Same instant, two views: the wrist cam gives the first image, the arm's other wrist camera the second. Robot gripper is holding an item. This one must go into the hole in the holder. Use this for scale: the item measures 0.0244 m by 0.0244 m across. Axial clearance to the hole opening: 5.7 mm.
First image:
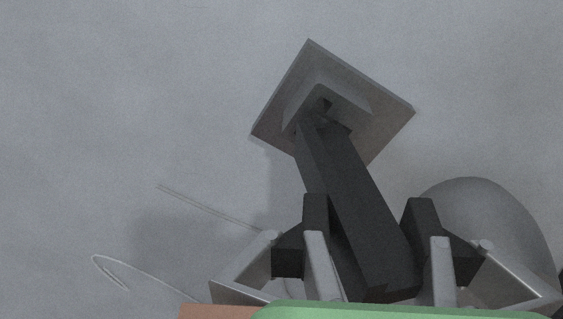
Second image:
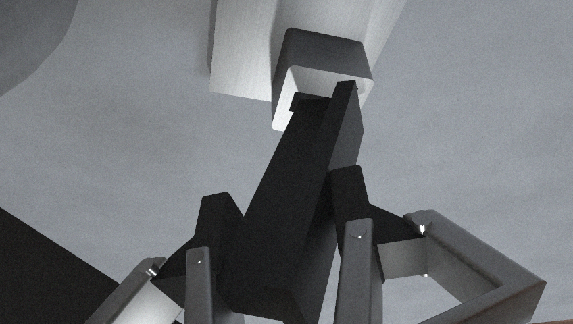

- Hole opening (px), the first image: (326, 127)
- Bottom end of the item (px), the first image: (318, 136)
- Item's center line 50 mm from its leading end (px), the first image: (354, 213)
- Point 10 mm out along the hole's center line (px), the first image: (327, 136)
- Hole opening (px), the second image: (319, 106)
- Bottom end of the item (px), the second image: (330, 108)
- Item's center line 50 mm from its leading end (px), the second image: (297, 199)
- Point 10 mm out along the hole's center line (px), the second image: (322, 122)
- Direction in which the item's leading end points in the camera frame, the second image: [0.29, -0.68, 0.67]
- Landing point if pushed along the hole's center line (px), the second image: (328, 99)
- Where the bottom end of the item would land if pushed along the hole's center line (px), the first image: (317, 131)

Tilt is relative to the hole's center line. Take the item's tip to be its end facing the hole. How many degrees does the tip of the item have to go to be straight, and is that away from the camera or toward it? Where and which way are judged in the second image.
9°, toward the camera

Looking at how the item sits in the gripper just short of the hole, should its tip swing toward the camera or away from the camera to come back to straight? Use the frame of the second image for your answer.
Its tip should swing 9° toward the camera.

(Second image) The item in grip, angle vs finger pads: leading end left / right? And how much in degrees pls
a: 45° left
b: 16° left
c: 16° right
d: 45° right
c

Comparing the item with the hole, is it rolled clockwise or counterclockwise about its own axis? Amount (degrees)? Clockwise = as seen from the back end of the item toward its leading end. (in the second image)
Counterclockwise, 30°

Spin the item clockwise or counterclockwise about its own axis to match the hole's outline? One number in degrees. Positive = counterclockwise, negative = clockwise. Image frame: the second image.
-30

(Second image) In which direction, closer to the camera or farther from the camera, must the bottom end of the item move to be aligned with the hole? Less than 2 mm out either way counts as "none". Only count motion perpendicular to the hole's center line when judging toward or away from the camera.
Farther

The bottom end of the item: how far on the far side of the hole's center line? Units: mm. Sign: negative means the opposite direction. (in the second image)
-3.1

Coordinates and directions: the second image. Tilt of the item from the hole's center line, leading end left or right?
Right
